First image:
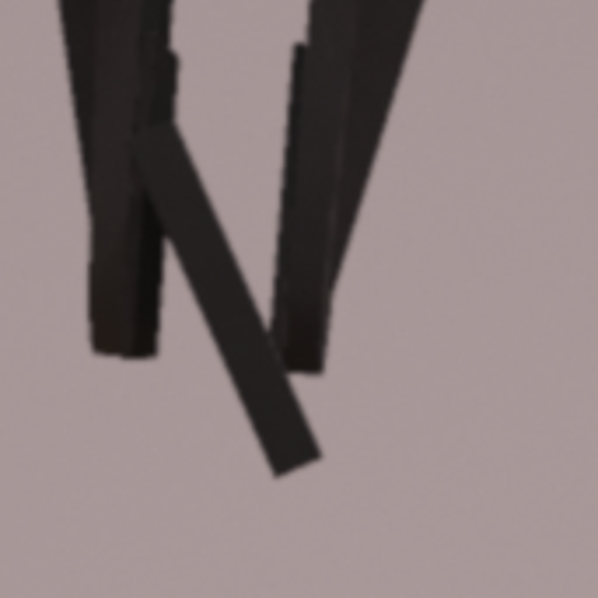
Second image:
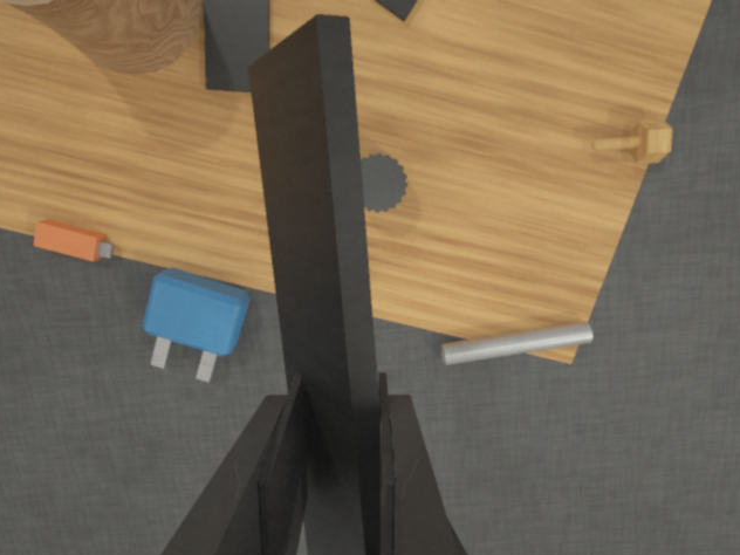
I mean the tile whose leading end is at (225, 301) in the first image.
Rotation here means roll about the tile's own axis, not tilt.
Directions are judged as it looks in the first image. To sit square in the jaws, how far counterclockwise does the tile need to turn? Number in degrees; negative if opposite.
-29
